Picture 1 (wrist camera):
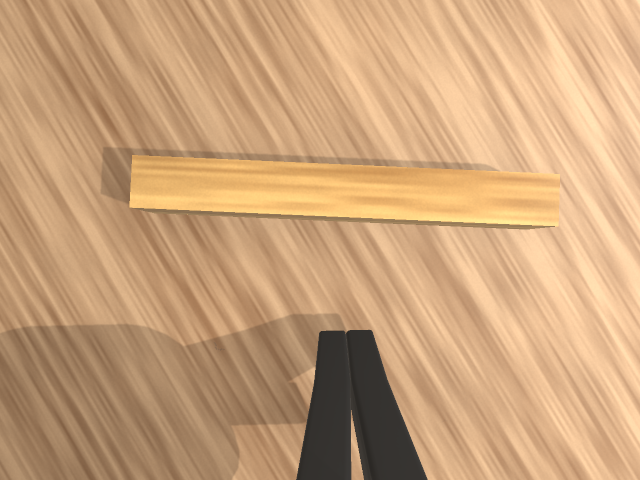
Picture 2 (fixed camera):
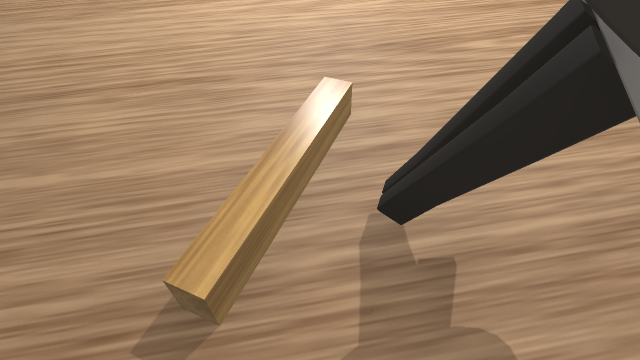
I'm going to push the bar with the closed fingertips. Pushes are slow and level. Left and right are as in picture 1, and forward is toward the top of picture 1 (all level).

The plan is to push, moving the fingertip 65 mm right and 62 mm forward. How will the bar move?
It slides, and turns counterclockwise by about 15° (seen from above).

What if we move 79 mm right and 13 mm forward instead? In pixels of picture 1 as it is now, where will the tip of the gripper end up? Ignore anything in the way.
[554, 309]

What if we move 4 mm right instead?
[357, 345]
